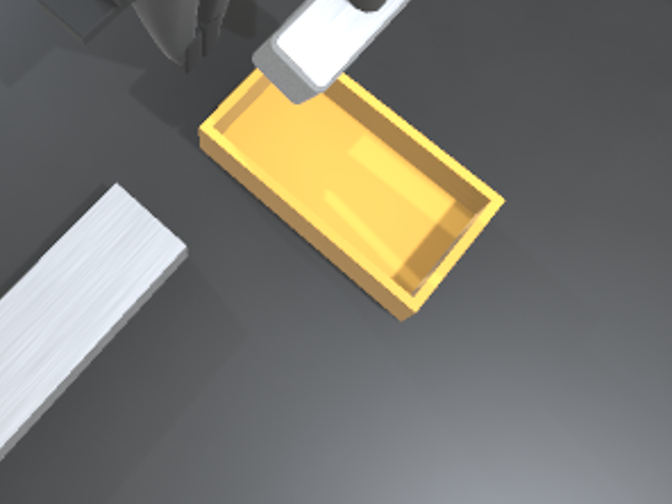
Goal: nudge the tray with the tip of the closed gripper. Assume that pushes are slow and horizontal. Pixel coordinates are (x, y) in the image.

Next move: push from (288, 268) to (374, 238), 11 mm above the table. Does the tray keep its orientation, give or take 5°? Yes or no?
No
